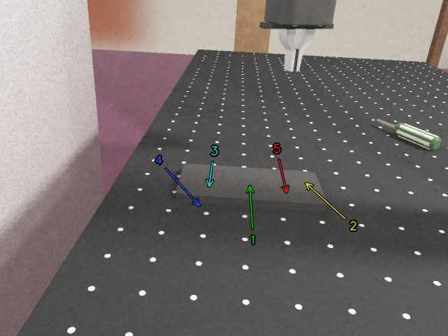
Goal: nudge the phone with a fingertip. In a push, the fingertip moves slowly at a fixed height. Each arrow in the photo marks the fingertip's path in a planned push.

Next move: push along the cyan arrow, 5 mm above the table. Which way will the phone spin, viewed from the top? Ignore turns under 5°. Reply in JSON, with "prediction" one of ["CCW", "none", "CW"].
{"prediction": "CCW"}
